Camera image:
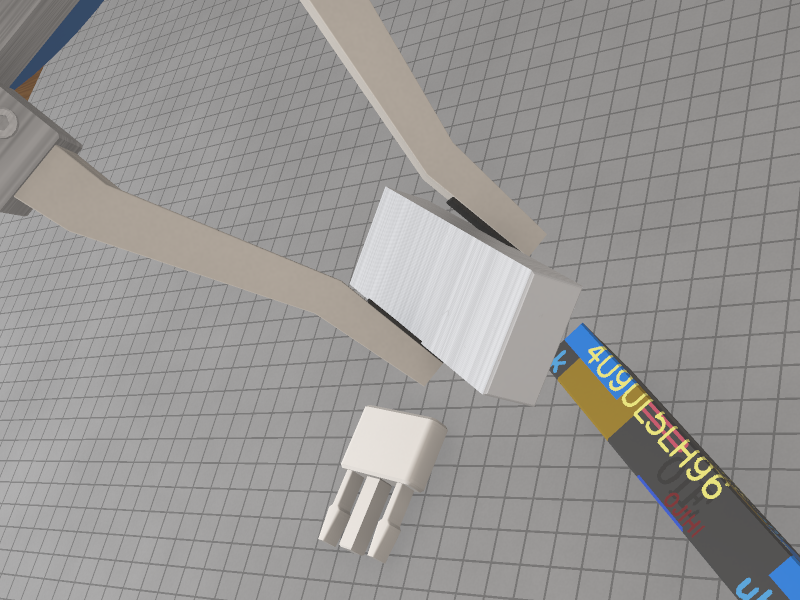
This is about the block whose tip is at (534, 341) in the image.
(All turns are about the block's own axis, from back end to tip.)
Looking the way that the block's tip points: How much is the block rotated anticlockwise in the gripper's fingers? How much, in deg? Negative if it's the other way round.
-21
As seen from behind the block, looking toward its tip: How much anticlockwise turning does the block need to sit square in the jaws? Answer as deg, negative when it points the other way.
21
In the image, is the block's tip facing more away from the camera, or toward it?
toward
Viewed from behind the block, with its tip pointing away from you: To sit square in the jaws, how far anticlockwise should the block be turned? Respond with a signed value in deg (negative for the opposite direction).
21
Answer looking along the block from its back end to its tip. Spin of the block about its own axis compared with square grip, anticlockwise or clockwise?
clockwise
